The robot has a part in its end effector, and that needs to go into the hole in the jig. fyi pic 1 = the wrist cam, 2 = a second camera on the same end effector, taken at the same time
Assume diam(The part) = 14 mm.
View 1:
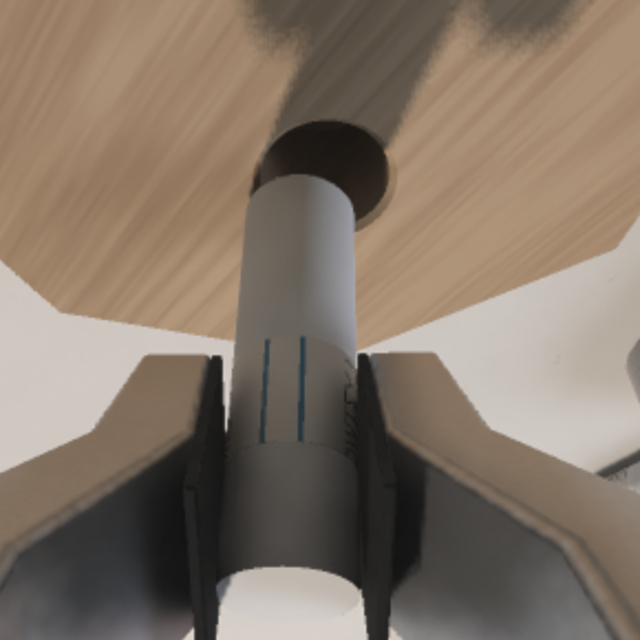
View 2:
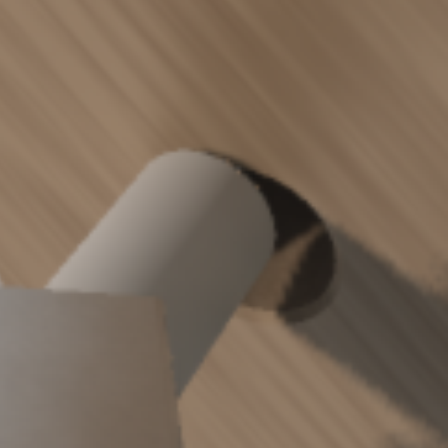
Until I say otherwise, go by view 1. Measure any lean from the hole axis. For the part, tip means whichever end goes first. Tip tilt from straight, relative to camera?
4° toward the camera.

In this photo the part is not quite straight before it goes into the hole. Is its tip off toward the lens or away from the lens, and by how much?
Toward the lens, 4°

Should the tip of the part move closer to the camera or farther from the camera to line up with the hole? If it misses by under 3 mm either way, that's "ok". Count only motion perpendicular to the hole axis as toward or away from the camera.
closer

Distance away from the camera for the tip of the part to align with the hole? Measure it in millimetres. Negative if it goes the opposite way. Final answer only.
-4.0

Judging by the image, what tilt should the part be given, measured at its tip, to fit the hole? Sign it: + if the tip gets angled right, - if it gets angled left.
-2°

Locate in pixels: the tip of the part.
(299, 212)

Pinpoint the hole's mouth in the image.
(324, 182)

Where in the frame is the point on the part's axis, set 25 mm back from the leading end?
(294, 367)

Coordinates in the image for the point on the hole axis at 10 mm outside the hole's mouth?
(327, 234)

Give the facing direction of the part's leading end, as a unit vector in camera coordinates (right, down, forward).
[0.03, -0.83, 0.55]

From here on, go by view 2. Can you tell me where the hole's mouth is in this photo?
(247, 247)

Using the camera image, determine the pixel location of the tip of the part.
(208, 210)

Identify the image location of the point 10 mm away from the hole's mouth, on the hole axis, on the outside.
(211, 317)

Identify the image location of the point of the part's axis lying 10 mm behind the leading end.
(162, 272)

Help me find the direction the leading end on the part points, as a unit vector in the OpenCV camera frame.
[0.50, -0.38, 0.78]

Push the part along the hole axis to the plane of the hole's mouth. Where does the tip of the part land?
(210, 206)

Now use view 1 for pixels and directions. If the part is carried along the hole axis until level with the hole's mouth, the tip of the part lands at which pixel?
(299, 209)

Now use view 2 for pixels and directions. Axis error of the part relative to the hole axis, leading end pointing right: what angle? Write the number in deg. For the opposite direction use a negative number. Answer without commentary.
+5

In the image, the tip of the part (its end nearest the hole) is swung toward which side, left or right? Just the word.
right
